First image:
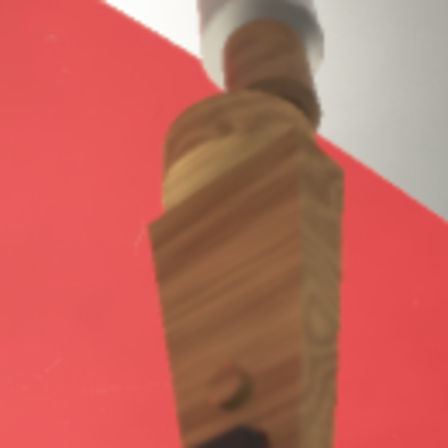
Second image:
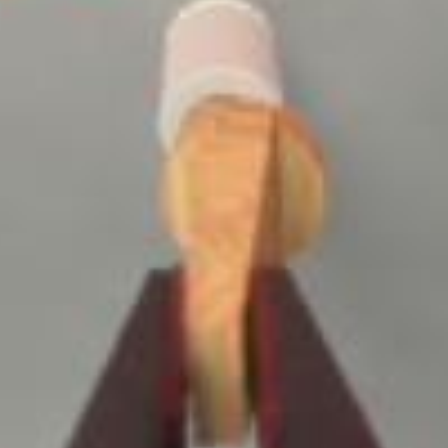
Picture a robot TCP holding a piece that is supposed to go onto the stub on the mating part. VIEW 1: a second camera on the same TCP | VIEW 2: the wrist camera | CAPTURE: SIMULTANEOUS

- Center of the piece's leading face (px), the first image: [239, 149]
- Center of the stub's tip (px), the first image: [276, 124]
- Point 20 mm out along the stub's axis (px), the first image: [289, 206]
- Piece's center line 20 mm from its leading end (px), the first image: [246, 250]
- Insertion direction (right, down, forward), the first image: [0.05, -0.71, 0.71]
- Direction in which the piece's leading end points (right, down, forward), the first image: [0.05, -0.78, 0.62]
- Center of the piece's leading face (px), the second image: [245, 171]
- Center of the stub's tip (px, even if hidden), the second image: [225, 187]
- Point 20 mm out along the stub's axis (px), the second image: [227, 251]
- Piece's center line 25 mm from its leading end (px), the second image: [236, 240]
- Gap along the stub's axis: 5.3 mm
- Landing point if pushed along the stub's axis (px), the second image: [244, 156]
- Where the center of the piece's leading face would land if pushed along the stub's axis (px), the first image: [237, 129]
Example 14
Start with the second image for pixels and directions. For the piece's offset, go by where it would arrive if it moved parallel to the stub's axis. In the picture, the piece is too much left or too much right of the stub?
Too much right
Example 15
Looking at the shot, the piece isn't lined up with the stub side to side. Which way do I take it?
Left
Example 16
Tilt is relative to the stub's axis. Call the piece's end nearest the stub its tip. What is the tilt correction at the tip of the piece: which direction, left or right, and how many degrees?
Left, 4°
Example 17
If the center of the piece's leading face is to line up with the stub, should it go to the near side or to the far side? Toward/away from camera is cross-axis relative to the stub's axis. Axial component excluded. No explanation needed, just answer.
Far side
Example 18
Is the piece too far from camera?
No
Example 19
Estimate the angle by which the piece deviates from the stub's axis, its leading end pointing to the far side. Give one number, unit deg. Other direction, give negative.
+5
